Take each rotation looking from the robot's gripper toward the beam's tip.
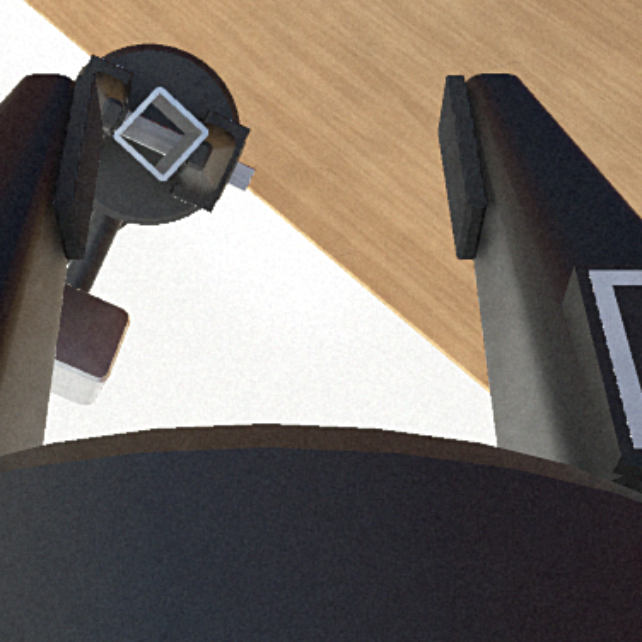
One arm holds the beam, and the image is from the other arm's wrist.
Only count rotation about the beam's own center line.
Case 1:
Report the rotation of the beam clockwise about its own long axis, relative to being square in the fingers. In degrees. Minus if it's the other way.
-17.6
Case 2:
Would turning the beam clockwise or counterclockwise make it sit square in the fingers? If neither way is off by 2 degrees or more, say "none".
Clockwise
